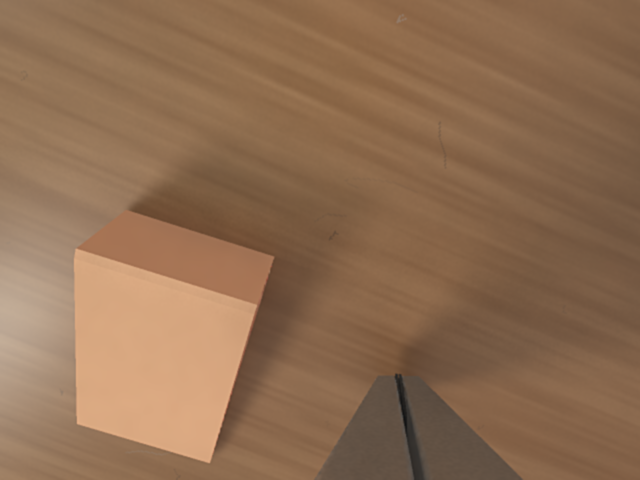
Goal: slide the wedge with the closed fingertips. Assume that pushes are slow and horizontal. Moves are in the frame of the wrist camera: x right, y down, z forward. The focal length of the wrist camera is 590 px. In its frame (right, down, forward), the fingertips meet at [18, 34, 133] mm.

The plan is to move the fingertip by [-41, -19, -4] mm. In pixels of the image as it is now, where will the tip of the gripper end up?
[214, 311]

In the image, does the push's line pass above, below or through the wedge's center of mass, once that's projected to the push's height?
Above it

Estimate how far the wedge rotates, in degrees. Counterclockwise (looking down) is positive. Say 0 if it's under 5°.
25
